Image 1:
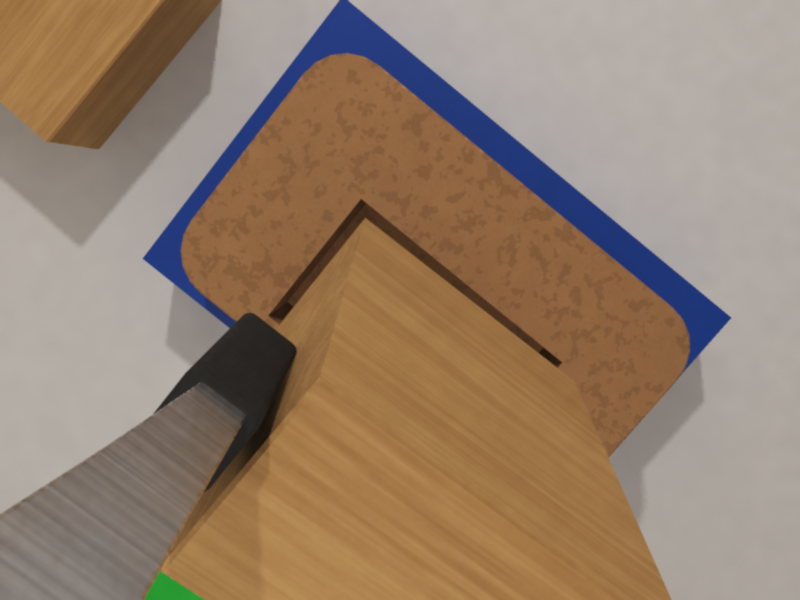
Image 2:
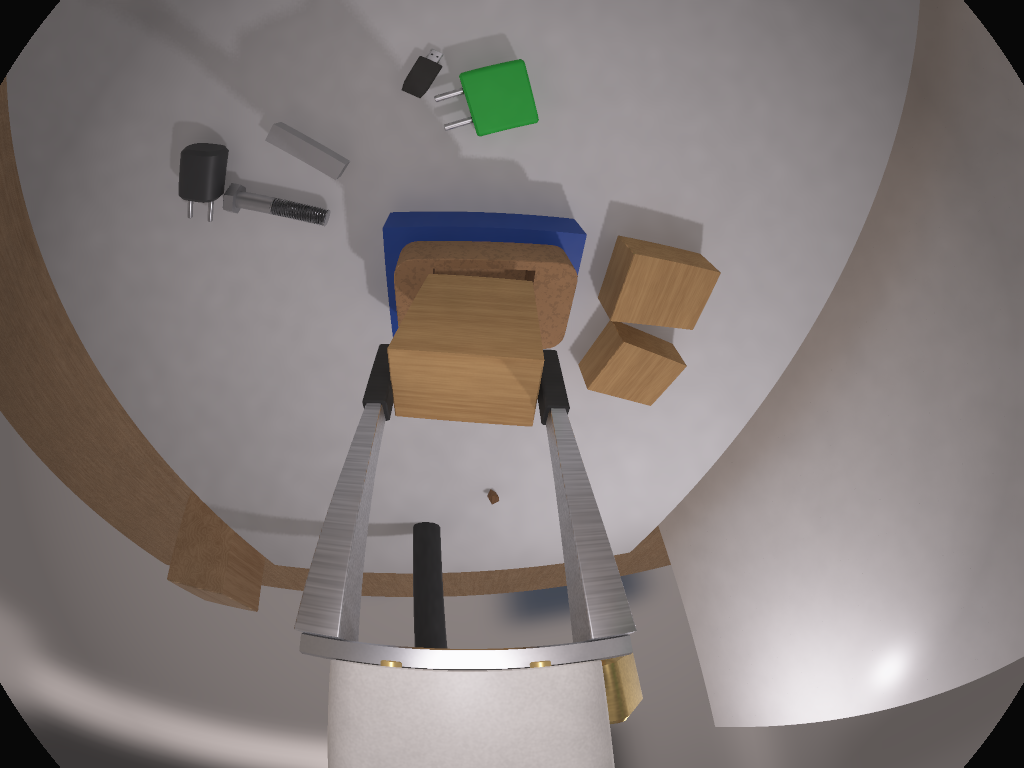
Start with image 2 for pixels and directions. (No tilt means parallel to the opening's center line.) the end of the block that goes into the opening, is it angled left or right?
right
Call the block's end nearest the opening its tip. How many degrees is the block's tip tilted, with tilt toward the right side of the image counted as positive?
6°
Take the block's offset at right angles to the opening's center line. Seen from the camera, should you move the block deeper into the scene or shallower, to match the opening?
Deeper
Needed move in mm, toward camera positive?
-1 mm
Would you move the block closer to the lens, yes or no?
No
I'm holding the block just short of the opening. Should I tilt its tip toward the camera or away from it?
Toward the camera.
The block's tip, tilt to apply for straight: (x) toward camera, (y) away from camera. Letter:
x
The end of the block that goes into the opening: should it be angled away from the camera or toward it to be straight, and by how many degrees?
Toward the camera, 9°
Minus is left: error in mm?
-3 mm
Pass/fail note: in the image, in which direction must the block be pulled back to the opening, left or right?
Right
